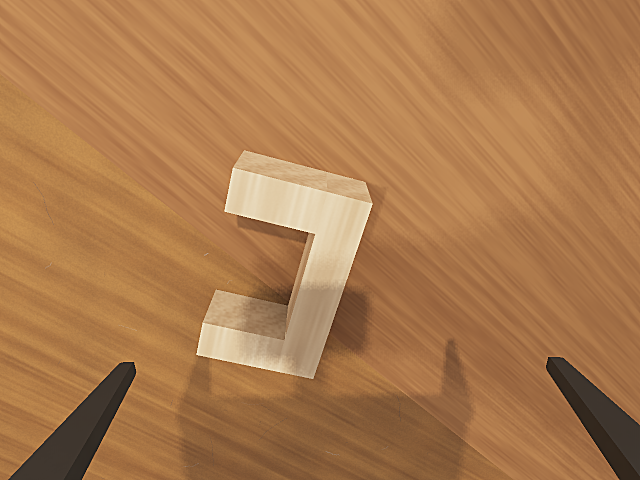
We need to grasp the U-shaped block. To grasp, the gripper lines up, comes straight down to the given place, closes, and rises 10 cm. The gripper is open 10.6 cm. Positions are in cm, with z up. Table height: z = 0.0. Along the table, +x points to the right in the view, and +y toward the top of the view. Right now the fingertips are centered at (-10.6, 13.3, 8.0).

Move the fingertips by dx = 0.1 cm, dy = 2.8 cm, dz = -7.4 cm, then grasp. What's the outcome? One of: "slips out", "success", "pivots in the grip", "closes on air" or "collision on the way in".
slips out

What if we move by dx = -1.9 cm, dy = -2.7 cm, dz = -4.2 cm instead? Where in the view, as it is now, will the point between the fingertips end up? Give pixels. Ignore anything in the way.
(281, 347)

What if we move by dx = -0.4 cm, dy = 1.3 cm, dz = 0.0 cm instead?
(326, 322)

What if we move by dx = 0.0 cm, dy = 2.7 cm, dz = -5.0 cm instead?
(335, 199)

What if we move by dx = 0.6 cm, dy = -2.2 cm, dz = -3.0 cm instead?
(354, 357)

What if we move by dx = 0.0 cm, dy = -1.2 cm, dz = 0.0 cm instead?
(340, 399)

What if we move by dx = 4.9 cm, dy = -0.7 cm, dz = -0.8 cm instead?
(515, 364)

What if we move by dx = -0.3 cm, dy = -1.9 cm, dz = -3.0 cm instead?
(326, 349)

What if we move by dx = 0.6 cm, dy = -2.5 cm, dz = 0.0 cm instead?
(359, 435)
